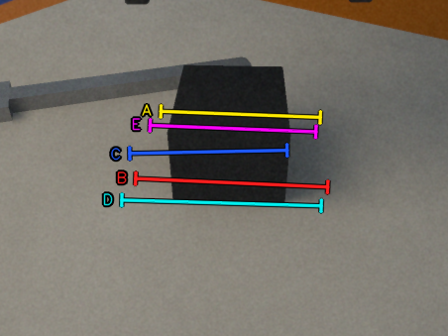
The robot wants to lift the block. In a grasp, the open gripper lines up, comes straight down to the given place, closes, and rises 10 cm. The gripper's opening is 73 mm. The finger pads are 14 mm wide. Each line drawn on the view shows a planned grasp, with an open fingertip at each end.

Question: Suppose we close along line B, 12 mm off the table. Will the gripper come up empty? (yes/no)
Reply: no
